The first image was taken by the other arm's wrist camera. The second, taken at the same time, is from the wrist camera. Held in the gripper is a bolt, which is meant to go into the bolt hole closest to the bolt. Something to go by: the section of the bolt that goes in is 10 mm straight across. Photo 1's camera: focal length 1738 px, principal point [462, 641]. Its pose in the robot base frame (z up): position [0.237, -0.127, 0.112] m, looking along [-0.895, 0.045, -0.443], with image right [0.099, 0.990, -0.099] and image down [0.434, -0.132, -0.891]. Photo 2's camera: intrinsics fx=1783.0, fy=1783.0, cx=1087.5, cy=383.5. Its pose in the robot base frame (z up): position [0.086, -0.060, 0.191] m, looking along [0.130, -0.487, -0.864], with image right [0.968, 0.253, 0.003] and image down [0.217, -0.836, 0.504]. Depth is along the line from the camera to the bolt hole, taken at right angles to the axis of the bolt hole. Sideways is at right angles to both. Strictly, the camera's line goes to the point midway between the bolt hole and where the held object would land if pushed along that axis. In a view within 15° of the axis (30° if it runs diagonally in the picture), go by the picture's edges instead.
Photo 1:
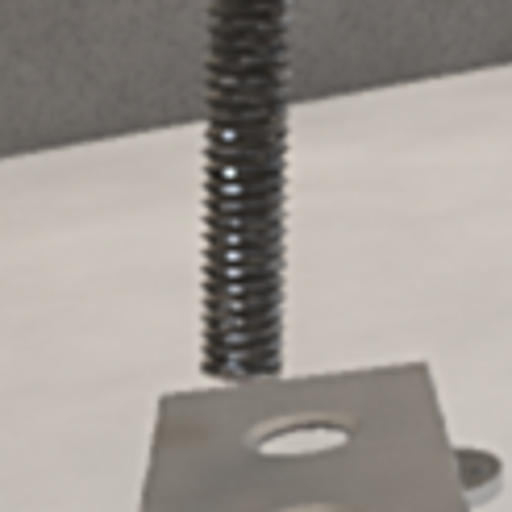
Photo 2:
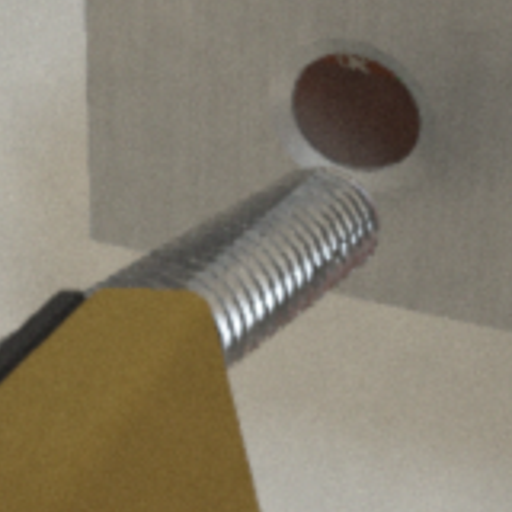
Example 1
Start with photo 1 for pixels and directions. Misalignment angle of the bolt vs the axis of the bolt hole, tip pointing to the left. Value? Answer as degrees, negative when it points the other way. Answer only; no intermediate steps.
10
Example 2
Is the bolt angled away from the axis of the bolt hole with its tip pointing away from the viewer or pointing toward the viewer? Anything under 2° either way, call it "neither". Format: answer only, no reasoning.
neither
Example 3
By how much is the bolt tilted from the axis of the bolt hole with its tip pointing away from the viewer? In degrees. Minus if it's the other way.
-1
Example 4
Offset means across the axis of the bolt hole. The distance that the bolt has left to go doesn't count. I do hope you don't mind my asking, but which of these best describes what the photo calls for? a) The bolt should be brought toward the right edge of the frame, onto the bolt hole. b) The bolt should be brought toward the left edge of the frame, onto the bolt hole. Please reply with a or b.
a
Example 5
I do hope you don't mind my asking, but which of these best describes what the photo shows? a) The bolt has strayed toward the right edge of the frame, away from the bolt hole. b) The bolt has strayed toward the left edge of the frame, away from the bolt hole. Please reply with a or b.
b
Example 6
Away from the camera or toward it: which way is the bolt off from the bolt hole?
toward
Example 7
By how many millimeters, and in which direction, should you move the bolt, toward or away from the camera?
0.7 mm away from the camera
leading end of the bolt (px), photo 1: [241, 373]
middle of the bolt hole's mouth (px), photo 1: [302, 432]
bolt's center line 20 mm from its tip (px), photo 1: [245, 199]
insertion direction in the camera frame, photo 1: [0.10, 0.89, 0.44]
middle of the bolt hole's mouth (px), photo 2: [352, 117]
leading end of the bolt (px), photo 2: [325, 220]
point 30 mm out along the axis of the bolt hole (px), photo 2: [207, 271]
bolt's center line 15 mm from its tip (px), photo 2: [250, 270]
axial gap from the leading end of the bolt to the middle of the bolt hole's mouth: 8.3 mm
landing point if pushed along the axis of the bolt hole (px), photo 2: [359, 180]
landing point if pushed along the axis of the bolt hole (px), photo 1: [252, 441]
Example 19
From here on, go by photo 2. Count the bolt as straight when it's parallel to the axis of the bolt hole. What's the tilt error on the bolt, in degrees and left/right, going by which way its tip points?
7° right
